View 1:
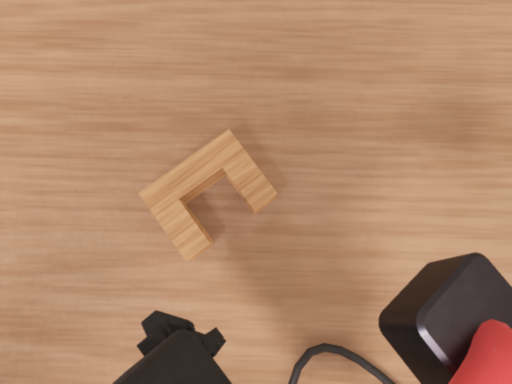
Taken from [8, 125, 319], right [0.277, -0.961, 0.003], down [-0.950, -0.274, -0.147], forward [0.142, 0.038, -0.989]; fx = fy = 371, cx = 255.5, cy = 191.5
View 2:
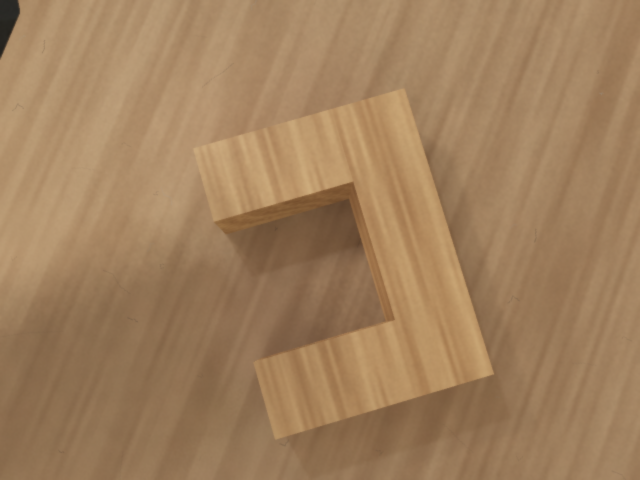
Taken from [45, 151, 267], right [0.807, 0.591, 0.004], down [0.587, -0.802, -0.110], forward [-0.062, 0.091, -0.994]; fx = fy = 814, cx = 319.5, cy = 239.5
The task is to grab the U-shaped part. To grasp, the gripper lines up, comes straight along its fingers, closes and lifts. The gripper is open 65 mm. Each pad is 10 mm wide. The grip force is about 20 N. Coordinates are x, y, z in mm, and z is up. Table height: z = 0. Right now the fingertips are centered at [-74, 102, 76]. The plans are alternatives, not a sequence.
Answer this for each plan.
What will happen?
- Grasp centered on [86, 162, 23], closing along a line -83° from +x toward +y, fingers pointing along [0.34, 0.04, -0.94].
It slips out as the fingers close.
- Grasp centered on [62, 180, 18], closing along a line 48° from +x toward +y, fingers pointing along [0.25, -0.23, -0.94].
It's held firmly, and lifts cleanly.
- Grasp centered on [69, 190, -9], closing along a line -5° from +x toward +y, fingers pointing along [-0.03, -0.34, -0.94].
A finger hits the U-shaped part on the way in.
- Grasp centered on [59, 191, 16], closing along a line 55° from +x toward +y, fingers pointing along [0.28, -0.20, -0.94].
It's held firmly, and lifts cleanly.
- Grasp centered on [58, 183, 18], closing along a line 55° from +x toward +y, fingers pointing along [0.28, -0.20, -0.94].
It's held firmly, and lifts cleanly.
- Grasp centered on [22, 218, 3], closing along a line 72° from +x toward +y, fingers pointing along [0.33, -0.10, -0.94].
A finger hits the U-shaped part on the way in.
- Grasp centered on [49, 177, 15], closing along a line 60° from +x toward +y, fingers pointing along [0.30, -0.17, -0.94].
It's held firmly, and lifts cleanly.
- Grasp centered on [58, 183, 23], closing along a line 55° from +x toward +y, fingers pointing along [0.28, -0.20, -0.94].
It's held firmly, and lifts cleanly.
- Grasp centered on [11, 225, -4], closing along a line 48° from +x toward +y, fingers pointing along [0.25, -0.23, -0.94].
A finger hits the table on the way in.
